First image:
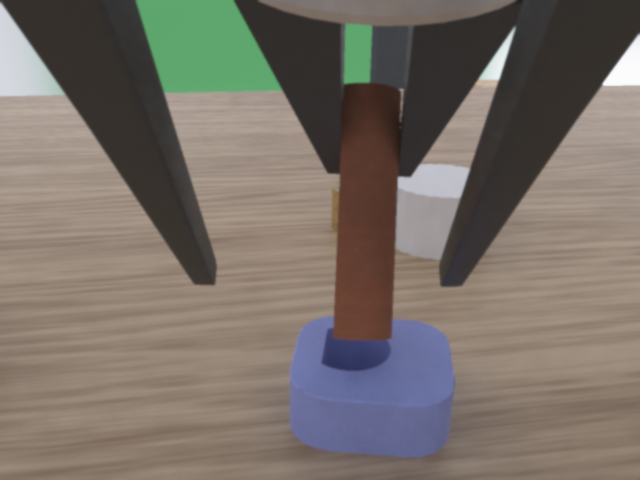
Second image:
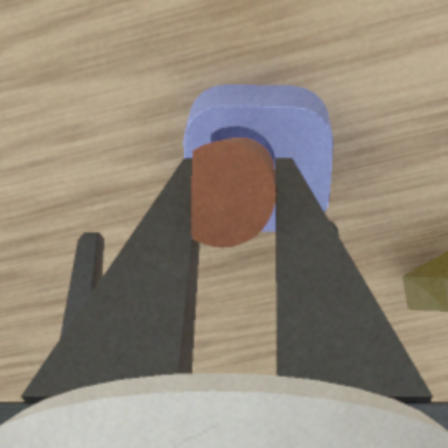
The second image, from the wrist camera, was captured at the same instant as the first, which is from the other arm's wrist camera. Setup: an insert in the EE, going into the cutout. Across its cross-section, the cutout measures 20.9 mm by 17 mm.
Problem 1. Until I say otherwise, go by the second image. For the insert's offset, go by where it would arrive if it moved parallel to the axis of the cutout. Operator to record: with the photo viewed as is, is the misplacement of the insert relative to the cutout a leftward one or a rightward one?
Rightward
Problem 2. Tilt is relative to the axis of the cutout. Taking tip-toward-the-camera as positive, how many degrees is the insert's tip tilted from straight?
-25.1 degrees
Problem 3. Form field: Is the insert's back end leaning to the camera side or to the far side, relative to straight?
The back end leans 25.1° to the camera side.
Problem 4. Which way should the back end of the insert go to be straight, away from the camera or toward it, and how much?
Away from the camera, 25.1 degrees.
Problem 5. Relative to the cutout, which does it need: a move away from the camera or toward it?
toward
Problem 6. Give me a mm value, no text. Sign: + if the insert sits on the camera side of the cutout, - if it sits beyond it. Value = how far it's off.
-0.9
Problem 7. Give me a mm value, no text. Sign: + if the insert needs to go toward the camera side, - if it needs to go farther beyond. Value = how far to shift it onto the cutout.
0.9
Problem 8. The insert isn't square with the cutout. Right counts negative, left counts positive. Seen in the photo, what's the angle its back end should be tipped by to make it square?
-2.7°
